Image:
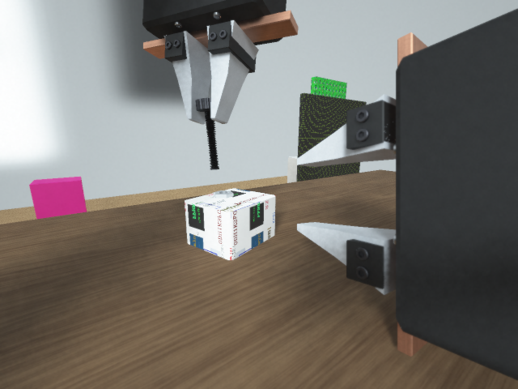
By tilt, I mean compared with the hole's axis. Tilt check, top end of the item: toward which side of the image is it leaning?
Left
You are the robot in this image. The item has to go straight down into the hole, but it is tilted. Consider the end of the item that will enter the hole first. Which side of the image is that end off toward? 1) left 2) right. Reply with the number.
2
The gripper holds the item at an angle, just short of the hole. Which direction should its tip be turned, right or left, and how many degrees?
Left, 3 degrees
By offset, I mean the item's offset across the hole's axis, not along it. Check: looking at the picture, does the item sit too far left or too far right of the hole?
Too far left
